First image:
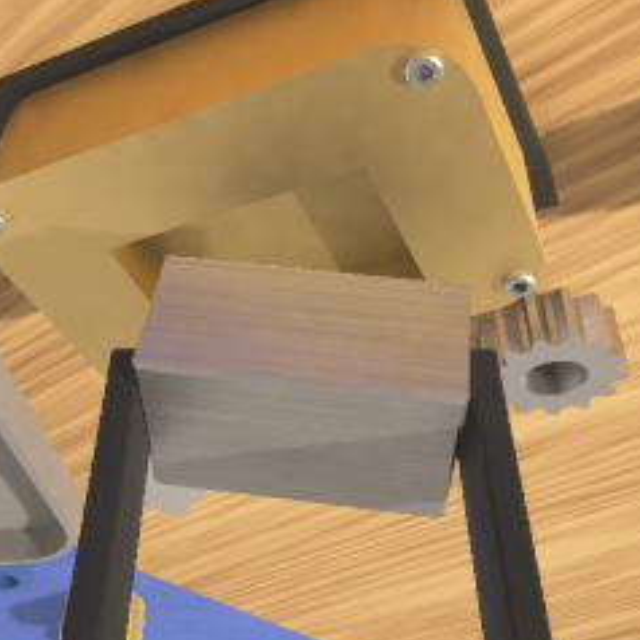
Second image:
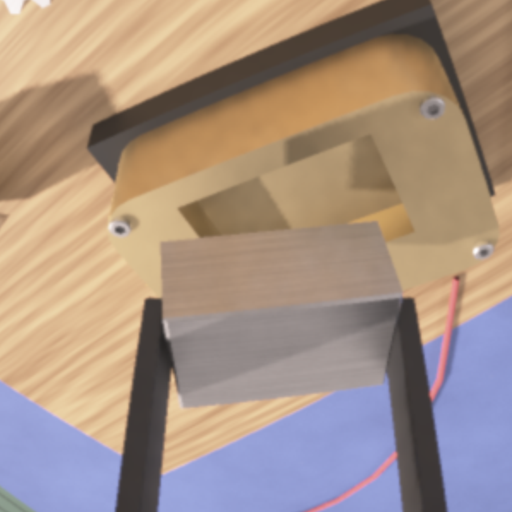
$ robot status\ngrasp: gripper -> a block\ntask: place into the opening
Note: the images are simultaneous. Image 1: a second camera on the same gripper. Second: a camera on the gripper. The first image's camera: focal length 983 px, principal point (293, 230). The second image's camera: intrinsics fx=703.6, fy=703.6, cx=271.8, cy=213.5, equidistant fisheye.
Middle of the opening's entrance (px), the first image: (273, 274)
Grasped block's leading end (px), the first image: (315, 332)
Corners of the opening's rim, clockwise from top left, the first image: (107, 249), (365, 166), (435, 297), (199, 361)
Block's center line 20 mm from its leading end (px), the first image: (297, 444)
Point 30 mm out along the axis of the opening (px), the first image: (262, 425)
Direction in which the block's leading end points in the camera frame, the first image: [0.14, -0.70, 0.70]
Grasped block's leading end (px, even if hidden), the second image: (270, 279)
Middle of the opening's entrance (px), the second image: (299, 220)
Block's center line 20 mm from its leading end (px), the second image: (284, 355)
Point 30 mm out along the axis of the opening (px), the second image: (309, 327)
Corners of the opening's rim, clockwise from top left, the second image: (176, 208), (370, 133), (415, 231), (240, 291)
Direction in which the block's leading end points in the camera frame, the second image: [-0.14, -0.66, 0.74]
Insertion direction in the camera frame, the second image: [-0.04, -0.68, 0.73]
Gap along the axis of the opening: 15 mm
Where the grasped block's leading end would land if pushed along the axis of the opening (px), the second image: (267, 230)
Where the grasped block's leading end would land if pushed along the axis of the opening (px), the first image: (317, 263)
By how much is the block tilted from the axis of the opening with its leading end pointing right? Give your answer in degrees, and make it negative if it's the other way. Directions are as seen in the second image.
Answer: -6
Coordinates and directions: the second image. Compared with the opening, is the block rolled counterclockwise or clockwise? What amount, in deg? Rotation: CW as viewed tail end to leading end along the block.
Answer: Clockwise, 25°
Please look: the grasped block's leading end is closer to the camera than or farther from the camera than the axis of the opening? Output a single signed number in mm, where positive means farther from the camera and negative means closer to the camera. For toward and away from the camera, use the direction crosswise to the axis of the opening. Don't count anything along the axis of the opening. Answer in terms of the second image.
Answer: 2
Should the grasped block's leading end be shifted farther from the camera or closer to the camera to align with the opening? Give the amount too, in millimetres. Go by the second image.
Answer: Closer, 2 mm
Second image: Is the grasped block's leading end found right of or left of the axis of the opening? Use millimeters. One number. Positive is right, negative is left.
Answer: -7
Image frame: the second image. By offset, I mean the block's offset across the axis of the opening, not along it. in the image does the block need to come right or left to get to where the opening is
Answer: right
